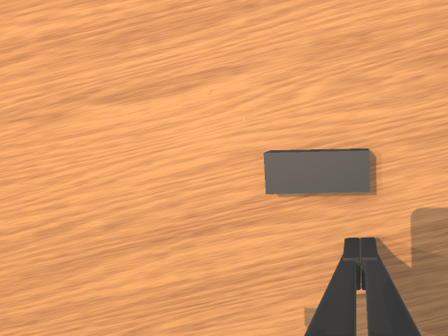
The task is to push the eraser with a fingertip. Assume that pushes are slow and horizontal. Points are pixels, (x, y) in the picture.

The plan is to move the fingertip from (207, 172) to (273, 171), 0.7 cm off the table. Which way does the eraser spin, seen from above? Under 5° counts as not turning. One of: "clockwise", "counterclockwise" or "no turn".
no turn
